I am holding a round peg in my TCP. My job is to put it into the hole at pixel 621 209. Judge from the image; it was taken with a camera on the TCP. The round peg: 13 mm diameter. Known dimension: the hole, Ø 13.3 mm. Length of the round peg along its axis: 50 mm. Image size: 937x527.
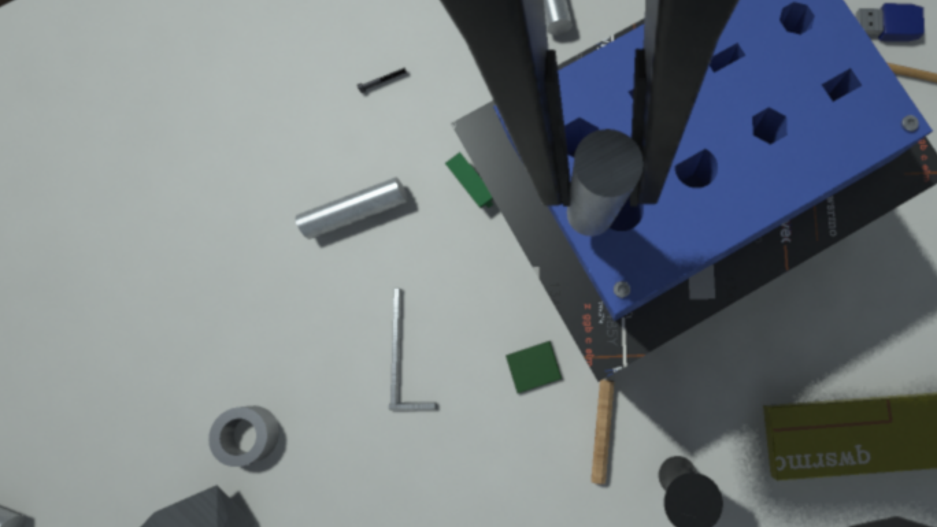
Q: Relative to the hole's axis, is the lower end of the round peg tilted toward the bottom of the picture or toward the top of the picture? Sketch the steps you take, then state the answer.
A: Lower end at [590, 212]
30 mm back along its center line: [599, 187]
If it were straight, that would be at [585, 177]
The difference has a component of 9.3 px toward the bottom of the picture
At about 4.35 px/mm, that's 9.3 / 4.35 = 2.1 mm
Its rear end leans asin(2.1 / 30) = 4° that way, so its lower end points toward the top of the picture
Final answer: up
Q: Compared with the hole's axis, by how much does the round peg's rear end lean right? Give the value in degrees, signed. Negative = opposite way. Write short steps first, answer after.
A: Lower end at [590, 212]
30 mm back along its center line: [599, 187]
If it were straight, that would be at [585, 177]
The difference has a component of 14.1 px right
At about 4.49 px/mm, that's 14.1 / 4.49 = 3.1 mm
Its rear end leans asin(3.1 / 30) = 6° that way, so its lower end points left
Final answer: 6
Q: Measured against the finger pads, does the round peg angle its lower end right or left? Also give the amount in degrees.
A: left, 6°
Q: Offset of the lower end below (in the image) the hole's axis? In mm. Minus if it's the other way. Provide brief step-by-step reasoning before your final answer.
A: Lower end at [590, 212], hole at [621, 209]
Gap along the axis ≈ 11.1 mm
Pushed straight in, it lands at [591, 222]
Its miss has a component of 12.9 px toward the bottom of the picture
Scale that way ≈ 3.29 px/mm
Offset = 12.9 / 3.29 = 3.9 mm
Final answer: 3.9
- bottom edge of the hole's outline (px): [621, 231]
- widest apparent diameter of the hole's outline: 45 px
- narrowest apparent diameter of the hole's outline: 43 px
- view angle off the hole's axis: 15°
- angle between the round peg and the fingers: 22°
